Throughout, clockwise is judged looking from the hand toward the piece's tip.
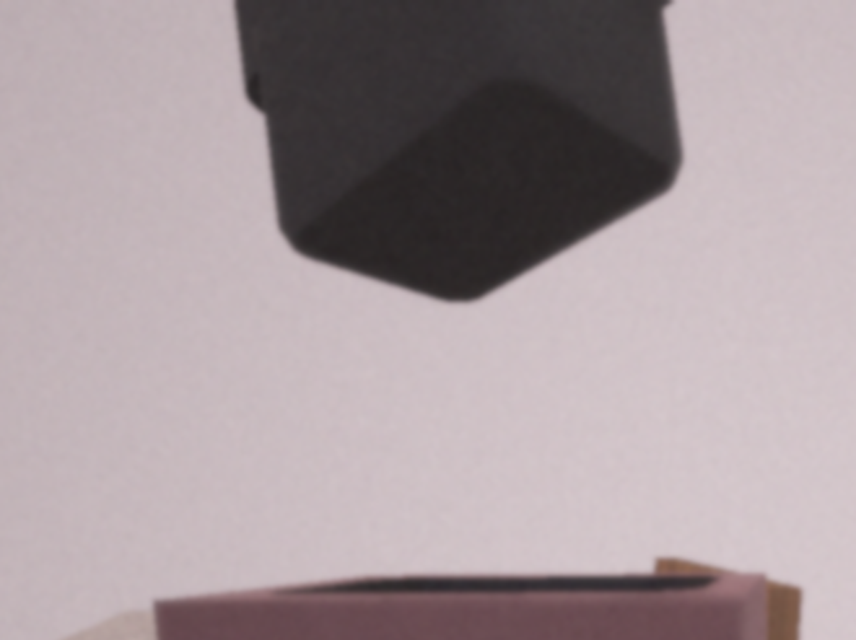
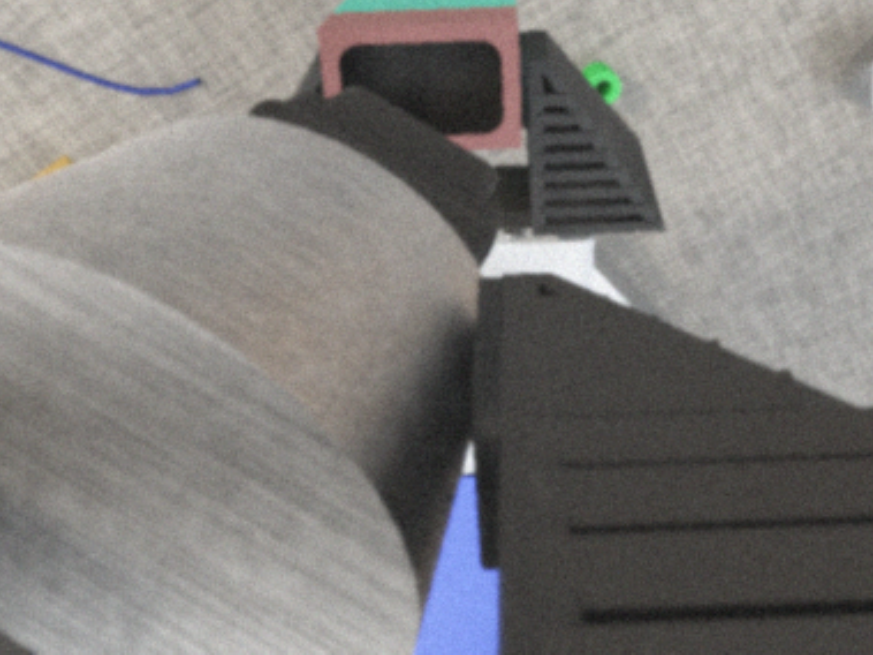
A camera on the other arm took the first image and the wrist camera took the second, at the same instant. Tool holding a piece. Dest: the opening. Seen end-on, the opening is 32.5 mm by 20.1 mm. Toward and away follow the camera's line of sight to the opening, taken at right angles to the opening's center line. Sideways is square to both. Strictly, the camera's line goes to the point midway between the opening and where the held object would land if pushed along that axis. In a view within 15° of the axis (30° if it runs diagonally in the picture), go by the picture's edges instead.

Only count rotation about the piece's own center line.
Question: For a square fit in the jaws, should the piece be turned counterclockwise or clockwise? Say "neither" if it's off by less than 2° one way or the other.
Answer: Counterclockwise
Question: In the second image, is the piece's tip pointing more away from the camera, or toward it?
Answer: Away
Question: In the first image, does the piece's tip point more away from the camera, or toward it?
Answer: Toward
